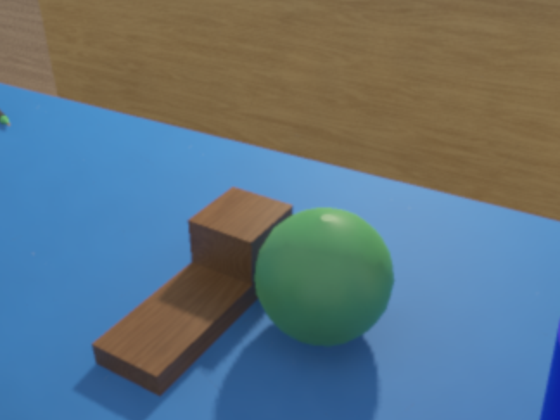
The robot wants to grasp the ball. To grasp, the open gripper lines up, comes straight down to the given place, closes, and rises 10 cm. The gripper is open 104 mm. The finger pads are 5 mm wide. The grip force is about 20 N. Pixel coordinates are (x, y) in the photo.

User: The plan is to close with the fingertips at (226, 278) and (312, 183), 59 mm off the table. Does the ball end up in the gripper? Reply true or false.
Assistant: false
